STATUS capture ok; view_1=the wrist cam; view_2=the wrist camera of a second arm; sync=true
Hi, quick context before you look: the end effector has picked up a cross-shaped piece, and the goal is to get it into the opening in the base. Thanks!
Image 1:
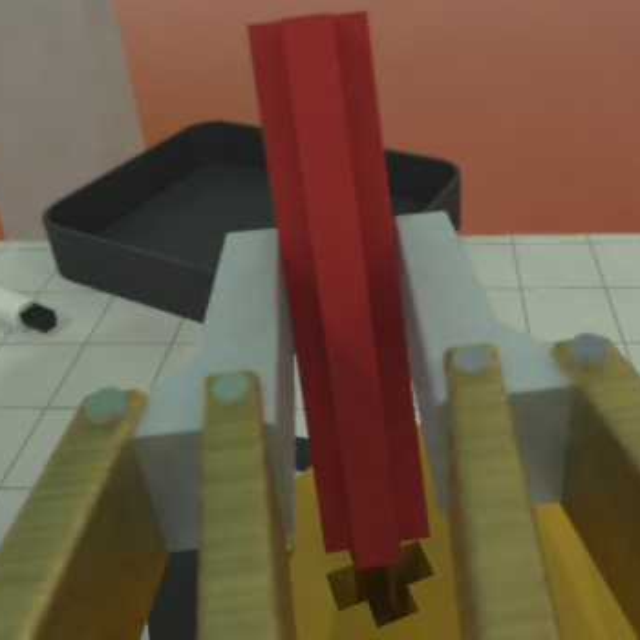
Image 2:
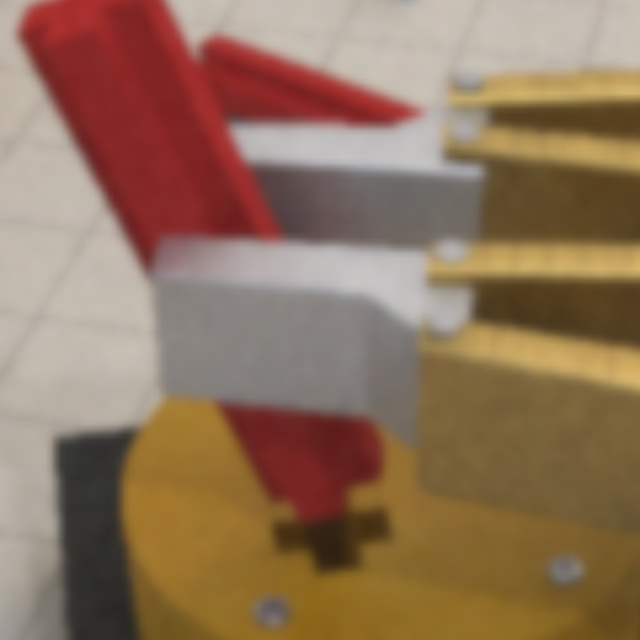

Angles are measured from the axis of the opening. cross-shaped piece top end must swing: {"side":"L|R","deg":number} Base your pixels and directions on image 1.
{"side":"R","deg":3}
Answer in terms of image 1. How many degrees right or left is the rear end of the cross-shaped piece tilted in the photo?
3° left.
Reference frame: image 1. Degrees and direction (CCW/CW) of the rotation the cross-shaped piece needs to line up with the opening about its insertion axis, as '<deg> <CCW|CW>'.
15 CCW
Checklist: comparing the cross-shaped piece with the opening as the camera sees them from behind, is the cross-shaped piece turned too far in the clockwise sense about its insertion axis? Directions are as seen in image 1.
Yes
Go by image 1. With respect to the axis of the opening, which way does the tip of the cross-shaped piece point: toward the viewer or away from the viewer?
toward
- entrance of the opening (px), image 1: (379, 574)
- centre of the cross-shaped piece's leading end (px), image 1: (376, 532)
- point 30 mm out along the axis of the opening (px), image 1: (371, 462)
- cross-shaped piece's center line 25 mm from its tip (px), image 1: (359, 404)
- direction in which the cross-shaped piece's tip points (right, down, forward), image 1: [0.12, 0.98, 0.18]
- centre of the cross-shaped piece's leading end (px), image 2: (328, 476)
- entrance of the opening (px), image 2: (331, 530)
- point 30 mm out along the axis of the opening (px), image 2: (324, 388)
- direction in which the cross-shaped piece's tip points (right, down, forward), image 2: [0.33, 0.72, 0.61]
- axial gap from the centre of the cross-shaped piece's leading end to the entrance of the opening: 12.0 mm
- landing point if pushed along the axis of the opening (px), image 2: (331, 530)
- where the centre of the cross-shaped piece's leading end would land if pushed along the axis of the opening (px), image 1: (379, 574)
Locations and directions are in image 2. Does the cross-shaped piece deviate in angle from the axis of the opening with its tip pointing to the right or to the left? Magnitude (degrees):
right, 19°
